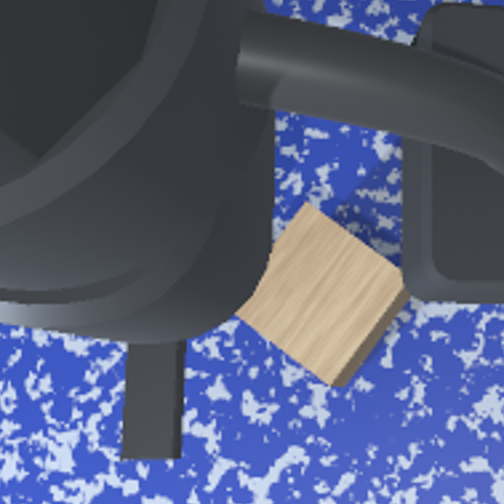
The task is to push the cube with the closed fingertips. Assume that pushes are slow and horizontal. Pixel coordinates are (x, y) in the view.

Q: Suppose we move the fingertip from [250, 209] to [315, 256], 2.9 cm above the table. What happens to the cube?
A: It slides, and turns clockwise by about 20° (seen from above).
